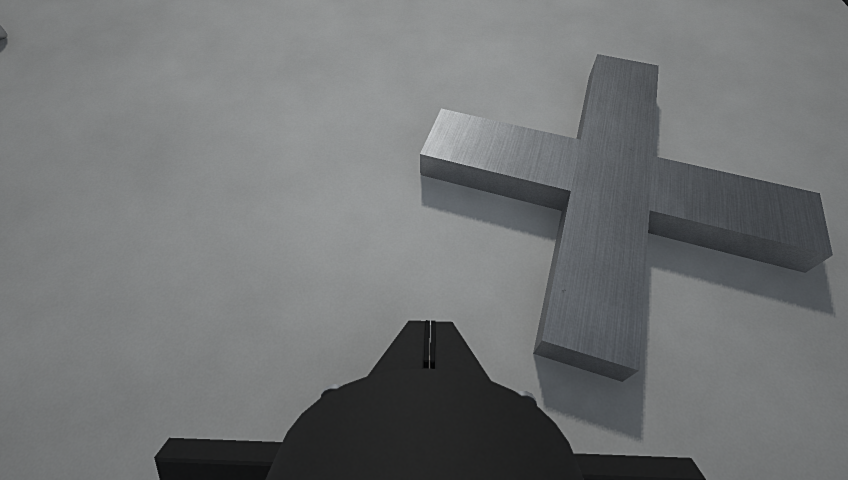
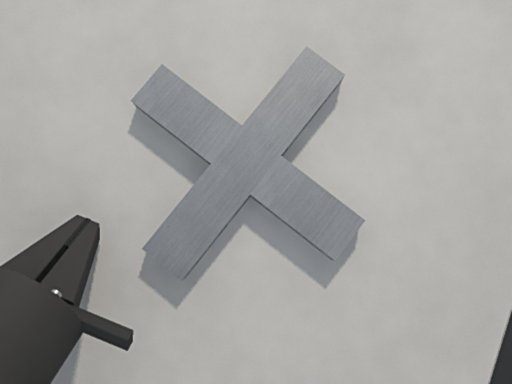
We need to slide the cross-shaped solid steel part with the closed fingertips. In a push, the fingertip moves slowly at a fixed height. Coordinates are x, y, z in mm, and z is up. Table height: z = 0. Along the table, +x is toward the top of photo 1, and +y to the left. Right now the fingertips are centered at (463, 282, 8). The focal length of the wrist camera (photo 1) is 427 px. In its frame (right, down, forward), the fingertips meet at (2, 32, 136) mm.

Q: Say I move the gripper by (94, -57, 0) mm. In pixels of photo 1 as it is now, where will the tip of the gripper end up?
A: (559, 132)

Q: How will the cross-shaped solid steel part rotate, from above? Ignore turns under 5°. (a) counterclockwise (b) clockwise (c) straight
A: b

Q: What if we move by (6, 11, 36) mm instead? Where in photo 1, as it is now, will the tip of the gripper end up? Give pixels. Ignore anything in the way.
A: (387, 270)

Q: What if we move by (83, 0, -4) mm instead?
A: (428, 156)
